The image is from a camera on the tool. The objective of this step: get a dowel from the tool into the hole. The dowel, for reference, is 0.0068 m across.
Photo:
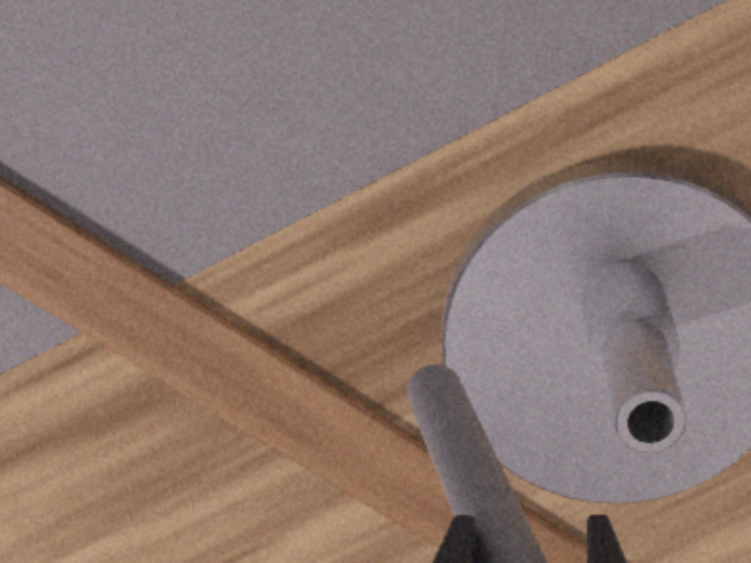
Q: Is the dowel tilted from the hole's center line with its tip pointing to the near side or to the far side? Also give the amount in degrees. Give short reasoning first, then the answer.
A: If it were straight, the dowel would be seen about 25° from end-on
It's seen about 24° from end-on
Its rear end leans 25 - 24 = 1° to the near side, so its tip points to the far side
So: far side, 1 degree
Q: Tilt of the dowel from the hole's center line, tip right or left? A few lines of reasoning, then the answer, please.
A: Tip at (434, 390)
30 mm back along its center line: (479, 494)
If it were straight, that would be at (432, 510)
The difference has a component of 49.5 px right
At about 9.42 px/mm, that's 49.5 / 9.42 = 5.3 mm
Its rear end leans asin(5.3 / 30) = 10° that way, so its tip points left
So: left
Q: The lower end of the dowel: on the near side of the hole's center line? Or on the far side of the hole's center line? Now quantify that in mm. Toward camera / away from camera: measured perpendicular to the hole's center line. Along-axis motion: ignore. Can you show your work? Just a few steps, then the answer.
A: Tip at (434, 390), hole at (650, 422)
Gap along the axis ≈ 40.2 mm
Pushed straight in, it lands at (436, 268)
Its miss has a component of 177.7 px to the near side
Scale that way ≈ 6.27 px/mm
Offset = 177.7 / 6.27 = 28.3 mm
So: near side, 28.3 mm
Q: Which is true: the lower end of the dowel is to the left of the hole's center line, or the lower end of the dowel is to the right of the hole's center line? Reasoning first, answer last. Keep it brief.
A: Tip at (434, 390), hole at (650, 422)
Gap along the axis ≈ 40.2 mm
Pushed straight in, it lands at (436, 268)
Its miss has a component of 194.7 px left
Scale that way ≈ 6.88 px/mm
Offset = 194.7 / 6.88 = 28.3 mm
So: left
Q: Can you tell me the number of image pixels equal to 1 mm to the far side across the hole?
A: 6.0
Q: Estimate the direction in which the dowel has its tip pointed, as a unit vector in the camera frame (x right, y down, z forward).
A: [-0.25, -0.38, 0.89]
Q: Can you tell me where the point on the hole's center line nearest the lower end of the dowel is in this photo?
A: (682, 560)
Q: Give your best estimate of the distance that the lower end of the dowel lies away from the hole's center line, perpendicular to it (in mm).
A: 40.0 mm
